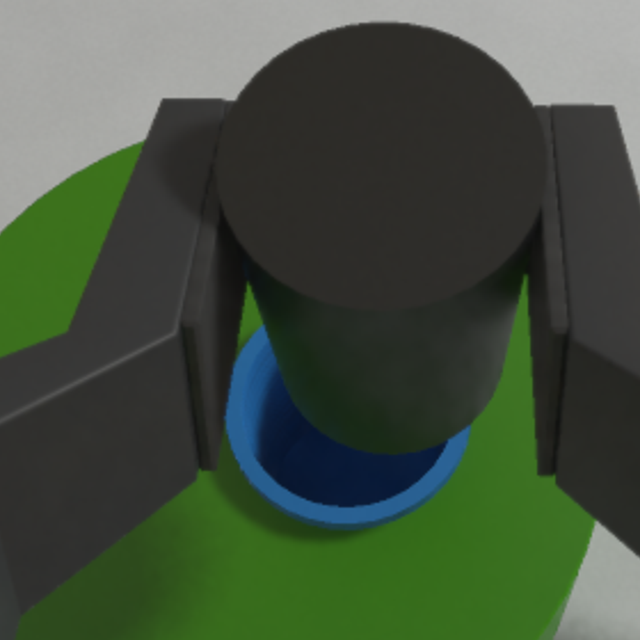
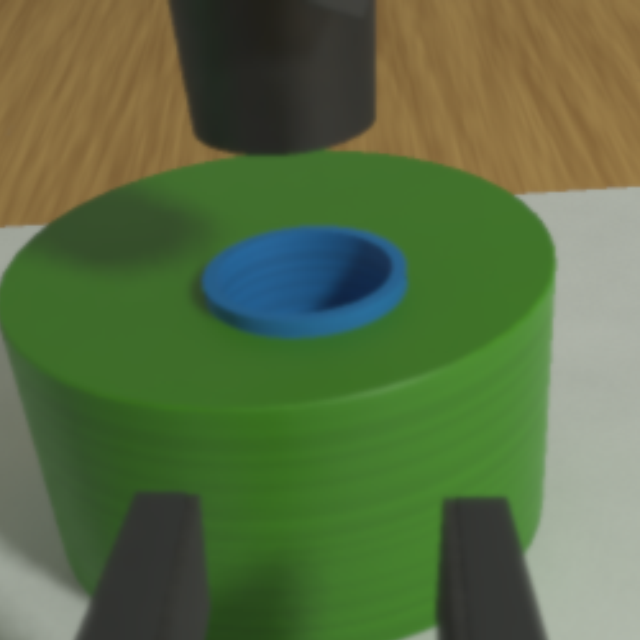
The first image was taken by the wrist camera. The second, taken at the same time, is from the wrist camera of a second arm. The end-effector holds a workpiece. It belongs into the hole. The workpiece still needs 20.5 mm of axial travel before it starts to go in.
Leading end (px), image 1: [392, 346]
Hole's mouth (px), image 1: [348, 402]
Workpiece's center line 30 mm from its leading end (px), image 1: [383, 186]
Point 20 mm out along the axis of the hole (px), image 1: [338, 326]
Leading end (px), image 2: [284, 120]
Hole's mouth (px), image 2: [304, 270]
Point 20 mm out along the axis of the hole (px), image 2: [288, 106]
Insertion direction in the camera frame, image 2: [0.06, 0.74, 0.67]
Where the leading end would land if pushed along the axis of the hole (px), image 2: [301, 290]
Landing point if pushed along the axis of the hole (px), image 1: [396, 422]
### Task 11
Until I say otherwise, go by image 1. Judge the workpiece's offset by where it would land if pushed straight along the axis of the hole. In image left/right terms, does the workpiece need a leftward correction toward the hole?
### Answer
Yes
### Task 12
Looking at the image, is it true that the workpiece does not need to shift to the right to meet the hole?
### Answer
Yes
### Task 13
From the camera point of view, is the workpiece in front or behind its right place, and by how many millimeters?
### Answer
In front, 2.6 mm
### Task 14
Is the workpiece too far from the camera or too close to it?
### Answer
Too close to the camera, by 2.6 mm.
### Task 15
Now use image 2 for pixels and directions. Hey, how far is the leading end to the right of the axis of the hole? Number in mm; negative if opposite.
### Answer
-0.6
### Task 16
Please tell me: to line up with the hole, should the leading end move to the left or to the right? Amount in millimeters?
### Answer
Right, 0.6 mm
